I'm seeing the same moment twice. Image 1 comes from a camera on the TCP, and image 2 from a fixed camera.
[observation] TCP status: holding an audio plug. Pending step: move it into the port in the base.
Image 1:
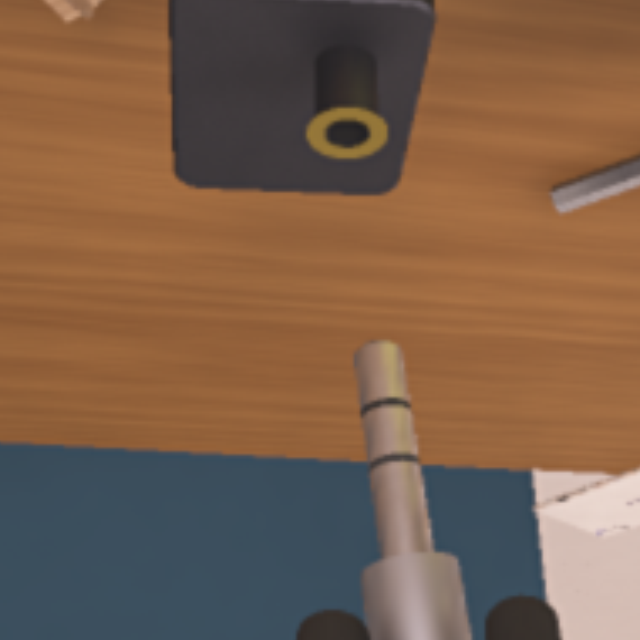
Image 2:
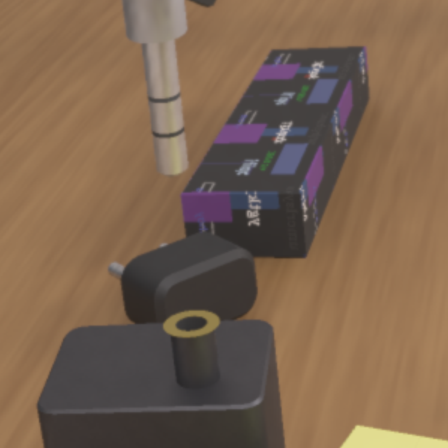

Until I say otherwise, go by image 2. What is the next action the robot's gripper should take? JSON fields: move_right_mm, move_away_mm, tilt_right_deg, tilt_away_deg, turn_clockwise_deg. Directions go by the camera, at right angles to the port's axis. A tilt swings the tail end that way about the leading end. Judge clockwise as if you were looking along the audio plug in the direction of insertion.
{"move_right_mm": 0.0, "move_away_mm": 3.0, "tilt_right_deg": 0, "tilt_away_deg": 5, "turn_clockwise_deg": 0}
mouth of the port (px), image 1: x=347, y=133
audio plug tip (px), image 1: x=376, y=348
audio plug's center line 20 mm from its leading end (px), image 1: x=397, y=490
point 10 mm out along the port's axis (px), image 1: x=349, y=188
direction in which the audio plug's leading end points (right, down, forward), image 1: [-0.15, -0.82, 0.56]
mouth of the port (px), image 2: x=191, y=323
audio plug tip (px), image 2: x=172, y=171
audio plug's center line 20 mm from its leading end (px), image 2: x=162, y=79
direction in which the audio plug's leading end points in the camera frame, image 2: [0.12, 0.87, 0.47]
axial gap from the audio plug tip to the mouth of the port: 35.9 mm
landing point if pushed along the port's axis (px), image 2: x=192, y=330
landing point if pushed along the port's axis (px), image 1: x=368, y=132

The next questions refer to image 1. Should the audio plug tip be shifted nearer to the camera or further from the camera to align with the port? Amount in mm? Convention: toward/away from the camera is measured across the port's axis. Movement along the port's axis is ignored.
0.2 mm further
